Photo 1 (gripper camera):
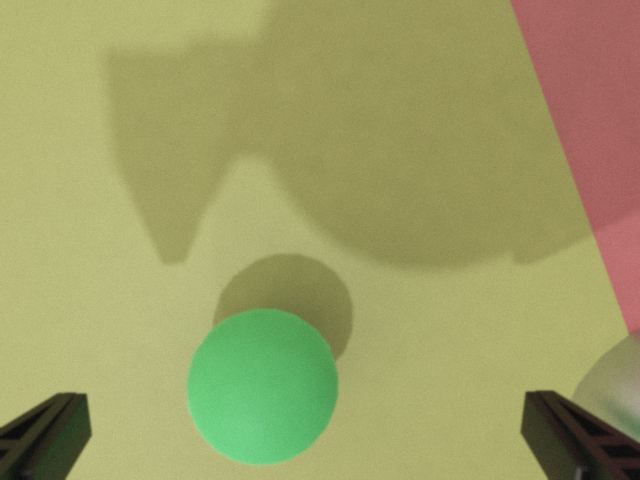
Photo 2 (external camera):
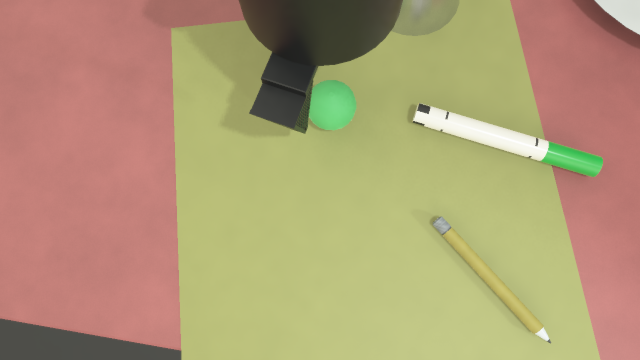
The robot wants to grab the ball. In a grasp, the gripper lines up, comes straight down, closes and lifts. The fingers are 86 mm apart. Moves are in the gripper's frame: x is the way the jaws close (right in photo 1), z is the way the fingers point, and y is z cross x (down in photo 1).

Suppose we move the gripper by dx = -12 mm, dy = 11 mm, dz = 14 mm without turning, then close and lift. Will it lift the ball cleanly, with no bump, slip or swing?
No

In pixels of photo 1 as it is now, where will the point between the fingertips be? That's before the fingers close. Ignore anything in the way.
(257, 419)

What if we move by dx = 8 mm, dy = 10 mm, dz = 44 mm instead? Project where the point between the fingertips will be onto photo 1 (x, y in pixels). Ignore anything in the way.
(337, 351)

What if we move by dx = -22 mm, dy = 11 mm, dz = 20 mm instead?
(217, 406)

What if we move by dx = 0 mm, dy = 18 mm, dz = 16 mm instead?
(308, 440)

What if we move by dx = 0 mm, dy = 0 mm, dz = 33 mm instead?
(308, 337)
